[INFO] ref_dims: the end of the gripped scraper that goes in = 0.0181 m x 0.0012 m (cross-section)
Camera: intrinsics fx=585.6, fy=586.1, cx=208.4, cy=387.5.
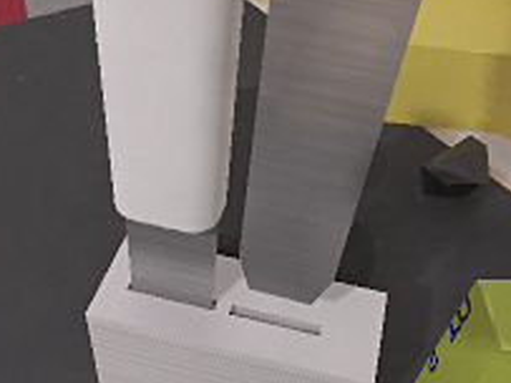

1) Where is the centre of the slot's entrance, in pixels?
(275,320)
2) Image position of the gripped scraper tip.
(280,296)
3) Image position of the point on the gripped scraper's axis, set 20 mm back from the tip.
(297,215)
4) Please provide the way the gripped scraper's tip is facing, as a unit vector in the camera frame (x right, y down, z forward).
[-0.04, 0.55, 0.83]
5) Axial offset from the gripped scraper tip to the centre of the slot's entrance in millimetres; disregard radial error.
9.6 mm
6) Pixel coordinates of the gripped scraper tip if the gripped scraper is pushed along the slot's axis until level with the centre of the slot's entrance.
(273,326)
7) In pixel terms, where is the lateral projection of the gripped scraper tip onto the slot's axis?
(282,288)
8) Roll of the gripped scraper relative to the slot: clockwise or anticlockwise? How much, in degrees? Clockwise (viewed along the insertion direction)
clockwise, 2°
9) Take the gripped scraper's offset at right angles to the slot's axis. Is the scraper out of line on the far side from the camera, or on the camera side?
On the camera side, 2.0 mm.
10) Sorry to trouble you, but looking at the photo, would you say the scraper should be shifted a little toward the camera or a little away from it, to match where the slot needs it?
away
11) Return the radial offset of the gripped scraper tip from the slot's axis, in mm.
2.0 mm
